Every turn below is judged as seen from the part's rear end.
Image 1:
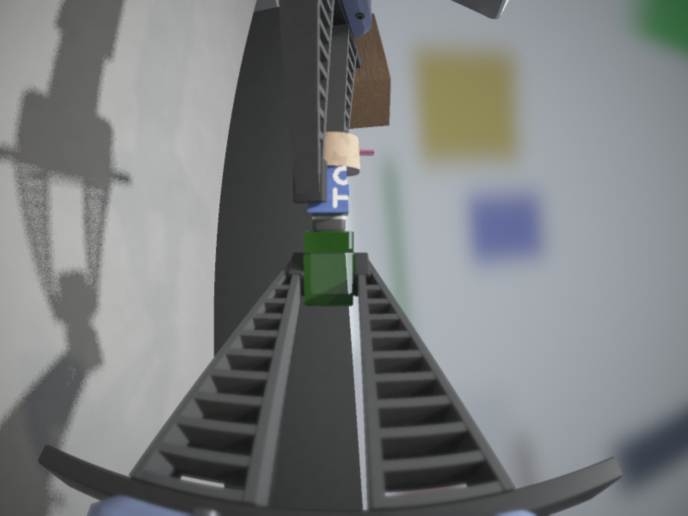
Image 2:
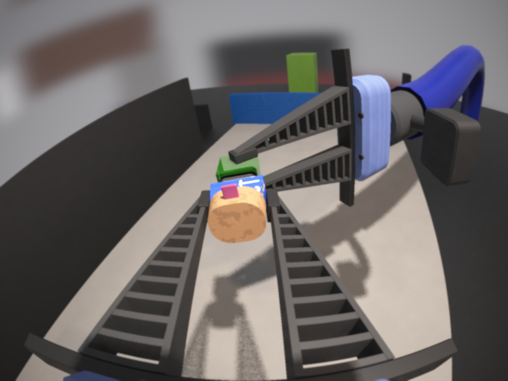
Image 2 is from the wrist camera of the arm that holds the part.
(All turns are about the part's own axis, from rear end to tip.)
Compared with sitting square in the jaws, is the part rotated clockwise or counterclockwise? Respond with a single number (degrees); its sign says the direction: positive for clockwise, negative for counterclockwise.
-11
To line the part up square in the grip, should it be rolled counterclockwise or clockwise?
clockwise
